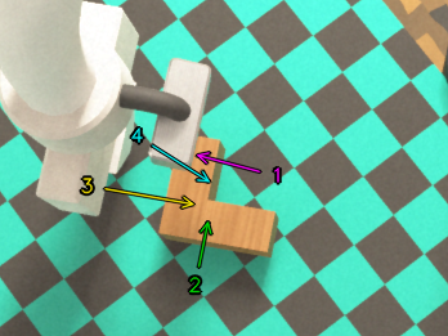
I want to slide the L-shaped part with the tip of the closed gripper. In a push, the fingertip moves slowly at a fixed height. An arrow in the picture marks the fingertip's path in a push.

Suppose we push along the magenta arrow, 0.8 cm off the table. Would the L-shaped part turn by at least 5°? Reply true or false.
true
